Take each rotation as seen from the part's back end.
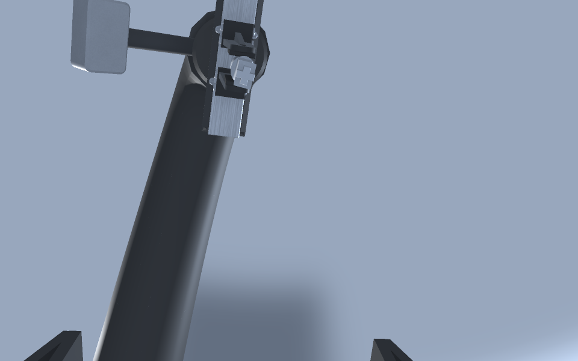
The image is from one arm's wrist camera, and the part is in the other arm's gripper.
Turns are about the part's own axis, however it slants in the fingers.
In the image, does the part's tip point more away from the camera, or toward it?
toward
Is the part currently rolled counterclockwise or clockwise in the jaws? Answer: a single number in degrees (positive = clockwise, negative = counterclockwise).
-6
